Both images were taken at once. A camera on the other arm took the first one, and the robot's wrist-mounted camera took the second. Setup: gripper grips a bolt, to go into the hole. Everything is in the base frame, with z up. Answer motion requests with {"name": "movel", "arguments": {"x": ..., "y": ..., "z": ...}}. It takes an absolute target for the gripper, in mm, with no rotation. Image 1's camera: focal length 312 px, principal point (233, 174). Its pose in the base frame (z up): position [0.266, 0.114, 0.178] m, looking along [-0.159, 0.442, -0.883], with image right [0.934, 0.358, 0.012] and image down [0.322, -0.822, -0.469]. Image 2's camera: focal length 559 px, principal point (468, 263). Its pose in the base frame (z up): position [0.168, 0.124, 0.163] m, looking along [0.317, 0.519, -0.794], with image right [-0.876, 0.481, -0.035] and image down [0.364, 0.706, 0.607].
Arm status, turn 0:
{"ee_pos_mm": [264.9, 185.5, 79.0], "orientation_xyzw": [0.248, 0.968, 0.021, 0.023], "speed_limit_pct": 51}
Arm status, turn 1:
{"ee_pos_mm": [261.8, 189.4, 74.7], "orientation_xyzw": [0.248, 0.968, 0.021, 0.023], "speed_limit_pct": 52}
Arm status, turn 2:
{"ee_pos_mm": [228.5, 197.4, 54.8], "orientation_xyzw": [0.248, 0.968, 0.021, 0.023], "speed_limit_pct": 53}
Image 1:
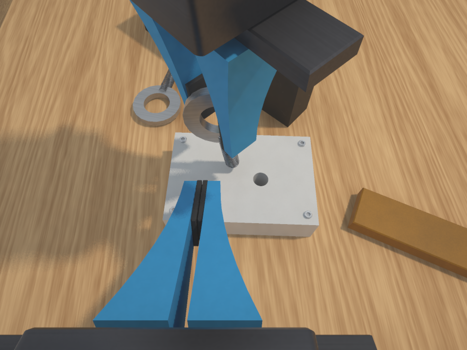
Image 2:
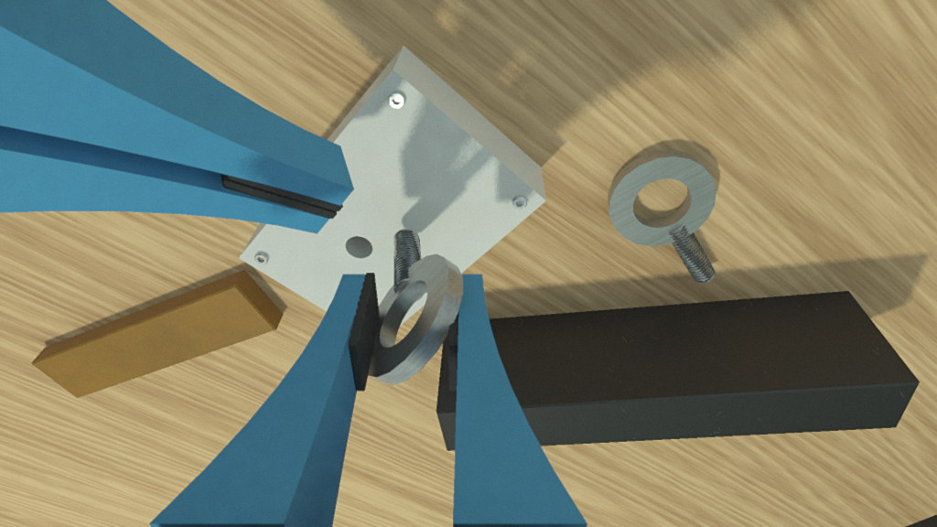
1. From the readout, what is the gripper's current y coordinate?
197.4 mm
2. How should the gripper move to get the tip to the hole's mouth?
{"name": "movel", "arguments": {"x": 246.2, "y": 196.0, "z": 49.4}}
